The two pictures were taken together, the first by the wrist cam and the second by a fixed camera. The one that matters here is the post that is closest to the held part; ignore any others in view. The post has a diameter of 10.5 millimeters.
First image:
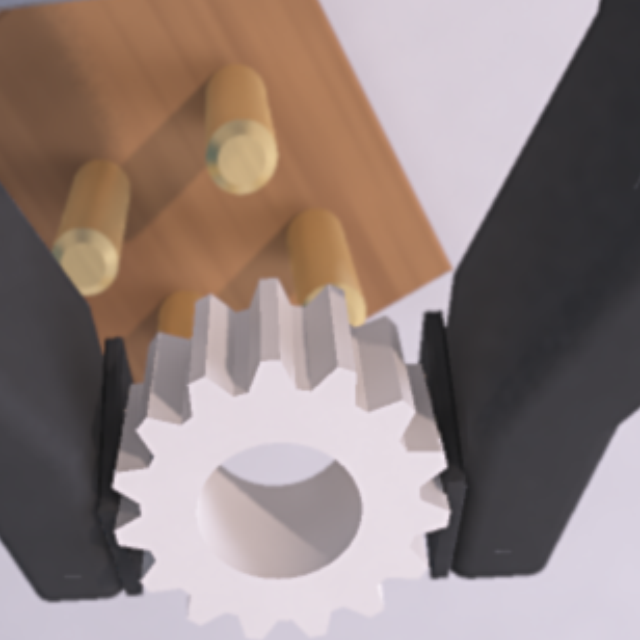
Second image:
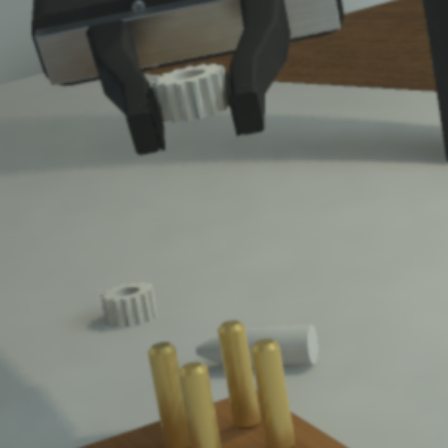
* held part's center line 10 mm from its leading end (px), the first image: [278, 486]
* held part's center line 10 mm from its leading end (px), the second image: [190, 85]
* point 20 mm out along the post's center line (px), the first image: [246, 202]
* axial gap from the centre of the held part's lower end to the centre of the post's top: 82.2 mm
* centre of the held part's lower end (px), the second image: [195, 111]
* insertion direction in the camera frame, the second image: [0.16, 0.96, 0.22]
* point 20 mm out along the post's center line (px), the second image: [221, 273]
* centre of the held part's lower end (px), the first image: [276, 423]
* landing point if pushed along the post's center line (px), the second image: [232, 323]

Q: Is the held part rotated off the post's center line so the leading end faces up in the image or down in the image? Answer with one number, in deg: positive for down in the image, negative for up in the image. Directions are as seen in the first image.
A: -3

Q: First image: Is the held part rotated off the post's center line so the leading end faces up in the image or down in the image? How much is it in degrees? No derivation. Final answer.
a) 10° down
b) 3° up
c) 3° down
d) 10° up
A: b
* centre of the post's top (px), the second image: [230, 323]
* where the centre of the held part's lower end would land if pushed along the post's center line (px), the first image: [246, 163]

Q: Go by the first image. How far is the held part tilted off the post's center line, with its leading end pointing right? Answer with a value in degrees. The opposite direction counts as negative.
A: +2
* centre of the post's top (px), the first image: [241, 160]
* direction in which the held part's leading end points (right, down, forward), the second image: [0.20, 0.94, 0.26]

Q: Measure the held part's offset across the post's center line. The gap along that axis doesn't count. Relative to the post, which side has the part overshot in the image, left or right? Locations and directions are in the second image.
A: Right
